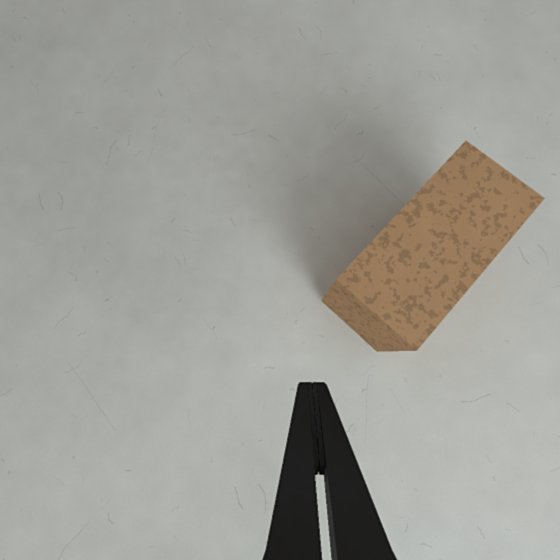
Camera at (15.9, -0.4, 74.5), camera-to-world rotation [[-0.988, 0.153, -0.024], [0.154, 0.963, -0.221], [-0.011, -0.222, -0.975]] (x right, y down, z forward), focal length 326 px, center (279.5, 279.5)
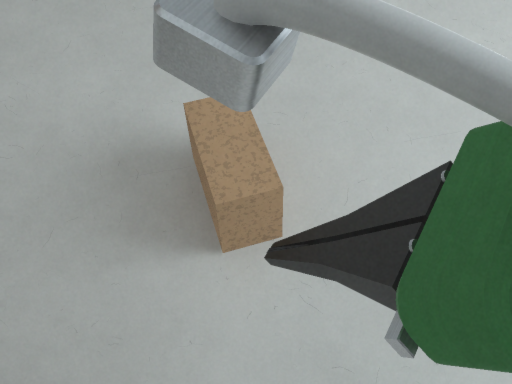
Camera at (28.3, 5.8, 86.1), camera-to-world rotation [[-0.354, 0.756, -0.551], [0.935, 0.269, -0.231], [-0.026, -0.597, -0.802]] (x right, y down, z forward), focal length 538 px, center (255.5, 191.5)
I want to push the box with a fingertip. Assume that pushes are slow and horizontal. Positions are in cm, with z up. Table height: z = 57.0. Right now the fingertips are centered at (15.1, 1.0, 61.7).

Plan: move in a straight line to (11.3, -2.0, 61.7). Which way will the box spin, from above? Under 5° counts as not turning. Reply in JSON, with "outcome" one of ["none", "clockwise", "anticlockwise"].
{"outcome": "none"}

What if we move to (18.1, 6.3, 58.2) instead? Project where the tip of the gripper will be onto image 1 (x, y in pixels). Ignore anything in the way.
(258, 515)

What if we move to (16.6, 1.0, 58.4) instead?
(274, 384)
